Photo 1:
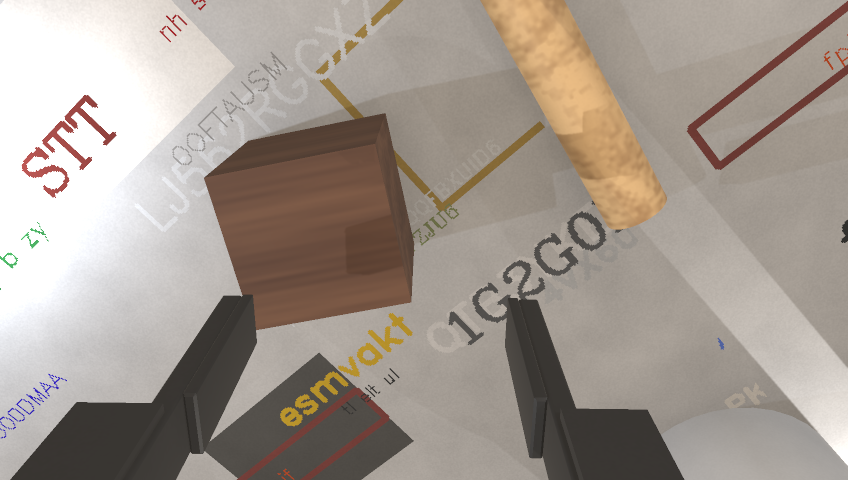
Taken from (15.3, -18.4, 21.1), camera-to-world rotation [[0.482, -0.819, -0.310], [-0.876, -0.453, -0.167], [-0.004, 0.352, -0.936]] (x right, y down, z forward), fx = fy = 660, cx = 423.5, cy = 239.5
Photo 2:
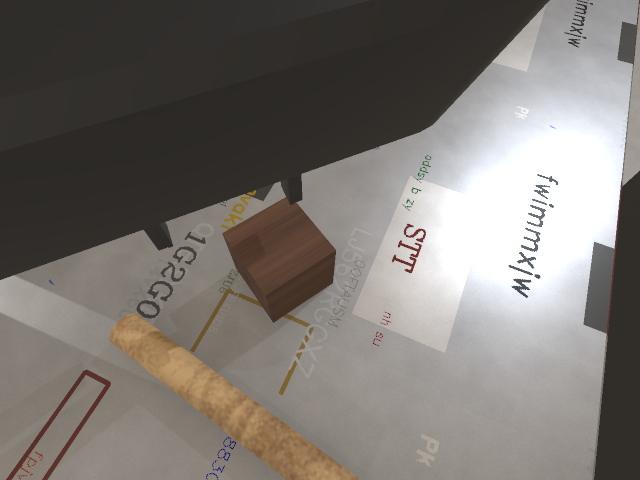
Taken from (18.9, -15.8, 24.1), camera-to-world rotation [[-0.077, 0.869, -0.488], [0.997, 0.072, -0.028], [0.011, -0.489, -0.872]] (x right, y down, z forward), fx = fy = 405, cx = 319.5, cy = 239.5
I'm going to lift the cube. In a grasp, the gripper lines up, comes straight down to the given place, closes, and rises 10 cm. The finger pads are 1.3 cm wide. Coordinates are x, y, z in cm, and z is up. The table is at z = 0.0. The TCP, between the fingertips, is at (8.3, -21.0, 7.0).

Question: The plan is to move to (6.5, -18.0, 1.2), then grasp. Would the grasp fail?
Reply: Yes.

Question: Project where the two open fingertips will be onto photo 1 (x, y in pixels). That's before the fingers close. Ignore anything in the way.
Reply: (189, 238) and (375, 240)

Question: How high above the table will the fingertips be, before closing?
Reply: 1.2 cm
